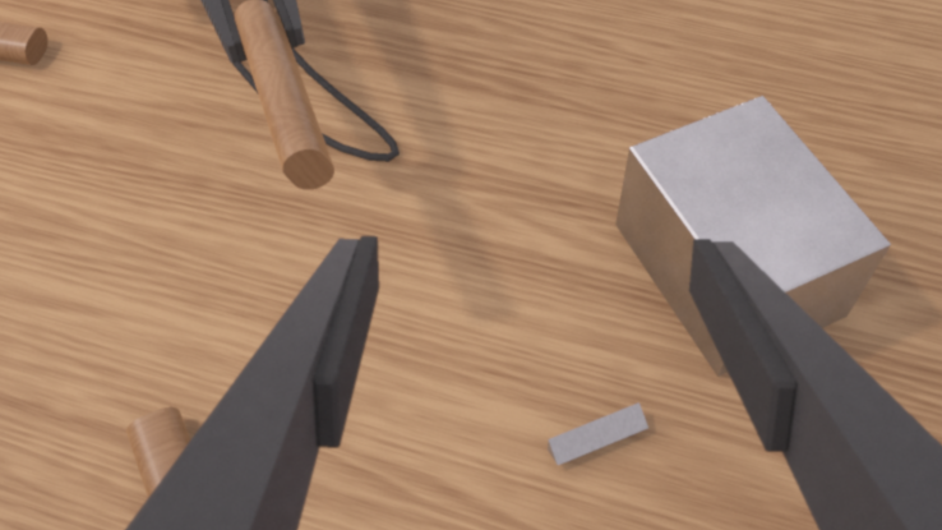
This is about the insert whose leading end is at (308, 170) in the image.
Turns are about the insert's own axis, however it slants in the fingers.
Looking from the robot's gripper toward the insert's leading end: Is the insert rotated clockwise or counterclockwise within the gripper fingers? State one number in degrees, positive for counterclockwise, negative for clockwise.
-20
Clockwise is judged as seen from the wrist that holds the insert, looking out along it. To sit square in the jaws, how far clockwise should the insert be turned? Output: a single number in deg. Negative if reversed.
-20
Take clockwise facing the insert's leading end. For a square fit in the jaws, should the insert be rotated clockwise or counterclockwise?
clockwise
